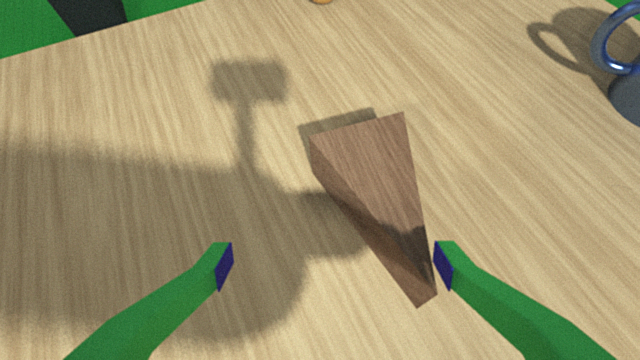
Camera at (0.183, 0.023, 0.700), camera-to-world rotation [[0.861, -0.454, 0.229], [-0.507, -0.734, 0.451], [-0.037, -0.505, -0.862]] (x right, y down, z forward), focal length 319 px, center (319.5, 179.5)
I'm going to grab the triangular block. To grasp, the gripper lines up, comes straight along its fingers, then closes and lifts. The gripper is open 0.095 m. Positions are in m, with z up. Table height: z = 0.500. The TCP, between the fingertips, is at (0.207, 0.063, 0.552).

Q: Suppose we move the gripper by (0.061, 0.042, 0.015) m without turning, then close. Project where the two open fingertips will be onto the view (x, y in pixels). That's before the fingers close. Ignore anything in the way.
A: (300, 121) and (477, 118)

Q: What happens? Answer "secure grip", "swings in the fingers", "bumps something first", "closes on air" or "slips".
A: closes on air
